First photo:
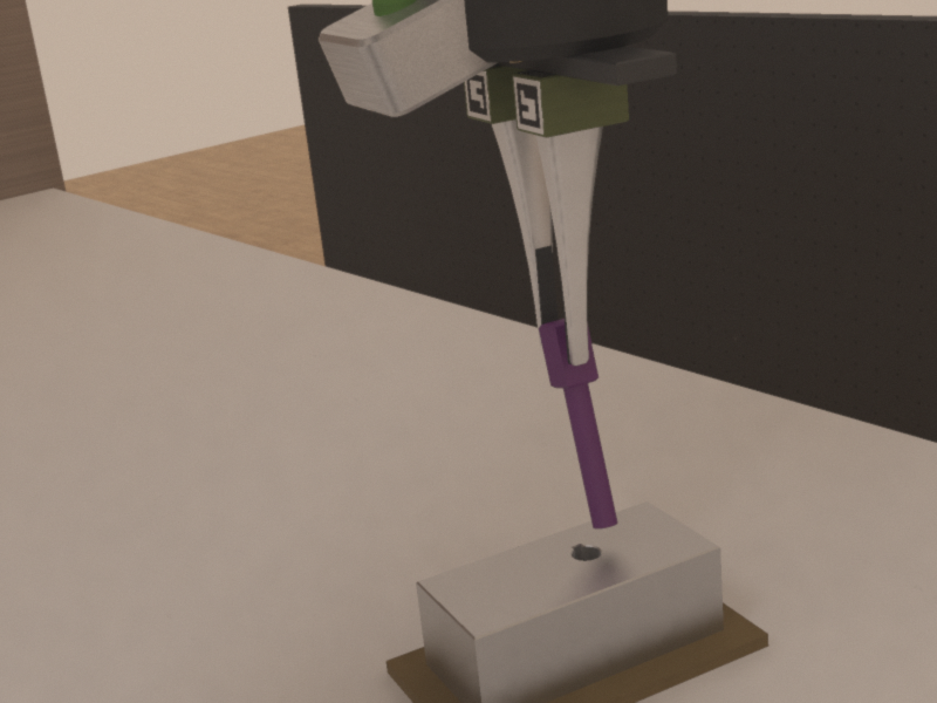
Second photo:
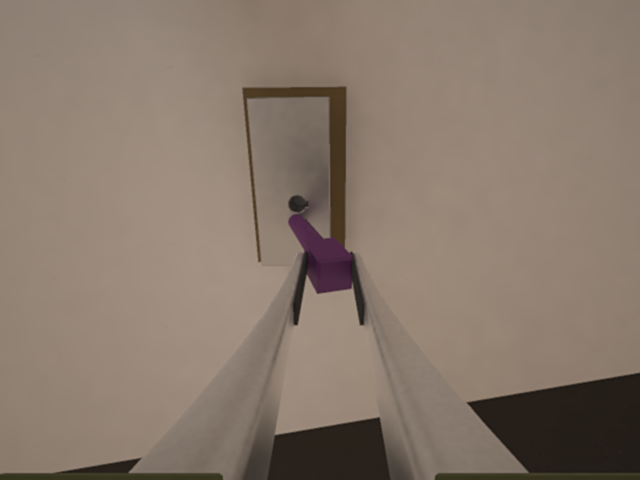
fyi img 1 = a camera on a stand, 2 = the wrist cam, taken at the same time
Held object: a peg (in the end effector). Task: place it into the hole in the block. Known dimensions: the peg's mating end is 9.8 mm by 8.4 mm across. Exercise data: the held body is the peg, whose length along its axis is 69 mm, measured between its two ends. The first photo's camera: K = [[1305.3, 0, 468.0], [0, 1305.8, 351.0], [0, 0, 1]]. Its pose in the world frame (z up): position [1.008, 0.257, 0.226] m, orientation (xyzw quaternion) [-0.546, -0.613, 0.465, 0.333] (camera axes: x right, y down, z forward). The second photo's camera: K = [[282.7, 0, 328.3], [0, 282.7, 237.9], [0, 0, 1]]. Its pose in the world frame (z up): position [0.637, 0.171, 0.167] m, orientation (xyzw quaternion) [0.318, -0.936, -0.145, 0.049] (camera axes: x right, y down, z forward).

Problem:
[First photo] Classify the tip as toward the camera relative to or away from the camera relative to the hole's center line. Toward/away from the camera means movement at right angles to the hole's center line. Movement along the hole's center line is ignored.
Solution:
Away
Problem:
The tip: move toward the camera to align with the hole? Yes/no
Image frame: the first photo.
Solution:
Yes
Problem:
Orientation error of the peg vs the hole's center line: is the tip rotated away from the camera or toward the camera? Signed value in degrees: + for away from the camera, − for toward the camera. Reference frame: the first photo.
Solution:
-15
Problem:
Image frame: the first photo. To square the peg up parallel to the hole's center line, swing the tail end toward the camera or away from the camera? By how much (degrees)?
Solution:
15 deg toward
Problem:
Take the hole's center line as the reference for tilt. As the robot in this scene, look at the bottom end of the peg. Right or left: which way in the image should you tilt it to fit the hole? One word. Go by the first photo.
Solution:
left
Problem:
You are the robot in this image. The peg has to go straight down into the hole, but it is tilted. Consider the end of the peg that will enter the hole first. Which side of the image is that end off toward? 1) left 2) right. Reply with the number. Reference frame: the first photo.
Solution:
2
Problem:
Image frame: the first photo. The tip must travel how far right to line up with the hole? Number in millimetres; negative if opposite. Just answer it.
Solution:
-6.9
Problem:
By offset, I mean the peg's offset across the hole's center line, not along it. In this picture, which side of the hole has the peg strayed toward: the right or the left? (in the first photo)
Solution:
It has strayed toward the right.
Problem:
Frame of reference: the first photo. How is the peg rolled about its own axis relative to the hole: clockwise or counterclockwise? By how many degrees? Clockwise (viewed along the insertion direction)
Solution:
1 deg clockwise
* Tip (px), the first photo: (605, 525)
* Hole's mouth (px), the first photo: (586, 552)
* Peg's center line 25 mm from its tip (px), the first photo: (589, 451)
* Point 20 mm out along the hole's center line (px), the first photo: (582, 498)
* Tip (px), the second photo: (296, 221)
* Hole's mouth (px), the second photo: (297, 204)
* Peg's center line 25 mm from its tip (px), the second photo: (306, 235)
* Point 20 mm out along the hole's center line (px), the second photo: (292, 212)
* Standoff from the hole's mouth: 7.7 mm
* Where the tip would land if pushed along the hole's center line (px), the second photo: (297, 218)
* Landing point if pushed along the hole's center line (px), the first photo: (606, 545)
